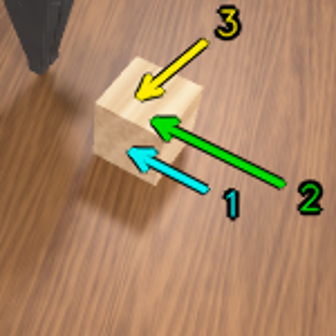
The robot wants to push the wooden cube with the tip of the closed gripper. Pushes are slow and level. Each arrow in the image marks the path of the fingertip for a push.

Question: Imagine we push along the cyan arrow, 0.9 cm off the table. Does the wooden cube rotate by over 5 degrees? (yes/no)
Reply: yes

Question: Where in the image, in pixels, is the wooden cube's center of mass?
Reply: (145, 121)

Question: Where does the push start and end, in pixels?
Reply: From (204, 189) to (133, 152)
